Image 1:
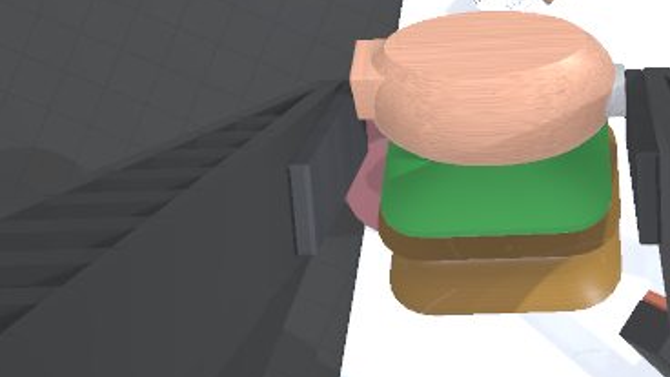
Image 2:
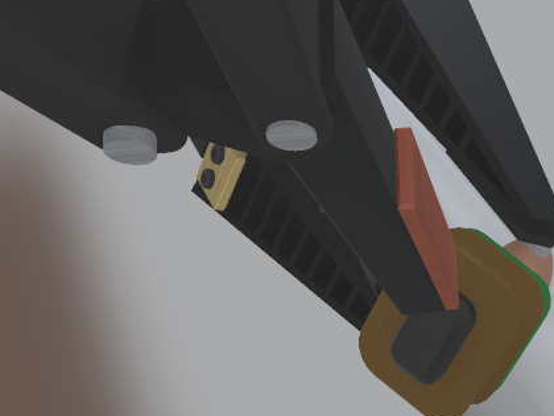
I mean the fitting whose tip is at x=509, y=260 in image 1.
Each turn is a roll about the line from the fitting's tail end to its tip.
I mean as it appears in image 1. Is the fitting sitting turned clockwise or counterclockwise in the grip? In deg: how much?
0 degrees

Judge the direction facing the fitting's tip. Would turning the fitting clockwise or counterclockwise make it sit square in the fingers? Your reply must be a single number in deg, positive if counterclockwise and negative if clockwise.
0

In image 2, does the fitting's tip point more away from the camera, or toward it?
Toward

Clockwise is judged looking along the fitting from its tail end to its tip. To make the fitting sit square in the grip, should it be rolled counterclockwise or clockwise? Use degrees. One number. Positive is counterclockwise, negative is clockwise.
0
